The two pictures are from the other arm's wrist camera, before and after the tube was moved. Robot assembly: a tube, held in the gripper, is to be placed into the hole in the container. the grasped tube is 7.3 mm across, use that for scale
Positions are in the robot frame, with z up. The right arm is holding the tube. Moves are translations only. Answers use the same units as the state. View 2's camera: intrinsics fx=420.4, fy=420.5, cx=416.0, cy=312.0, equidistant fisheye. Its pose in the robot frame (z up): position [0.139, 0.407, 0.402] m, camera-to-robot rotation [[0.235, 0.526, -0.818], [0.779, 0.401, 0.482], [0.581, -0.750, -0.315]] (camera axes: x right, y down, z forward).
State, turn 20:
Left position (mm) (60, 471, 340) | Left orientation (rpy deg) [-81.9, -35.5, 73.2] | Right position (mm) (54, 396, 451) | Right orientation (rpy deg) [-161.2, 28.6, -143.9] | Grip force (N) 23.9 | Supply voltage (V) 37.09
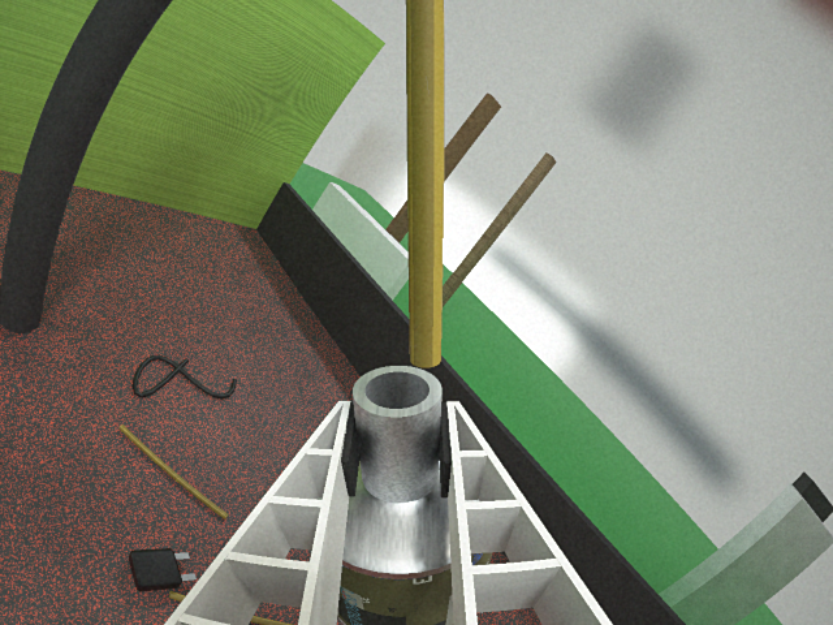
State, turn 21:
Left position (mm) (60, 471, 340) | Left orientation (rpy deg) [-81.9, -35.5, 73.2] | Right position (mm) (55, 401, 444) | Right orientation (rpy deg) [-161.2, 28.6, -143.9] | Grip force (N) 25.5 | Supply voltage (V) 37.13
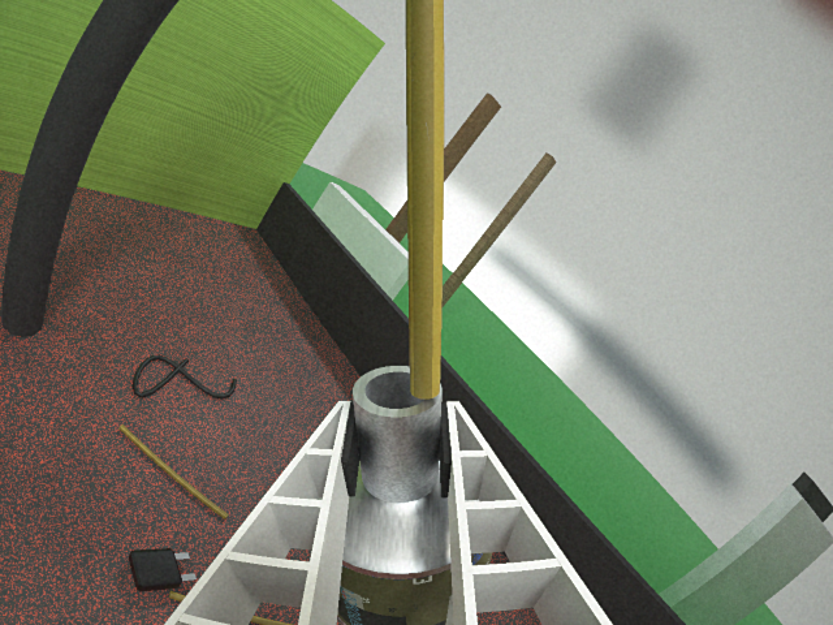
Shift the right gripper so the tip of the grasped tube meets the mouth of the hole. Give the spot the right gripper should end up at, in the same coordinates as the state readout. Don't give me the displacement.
(51, 397, 439)
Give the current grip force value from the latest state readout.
25.5 N
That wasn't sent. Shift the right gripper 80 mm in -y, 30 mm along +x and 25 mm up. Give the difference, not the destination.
(30, -80, 25)
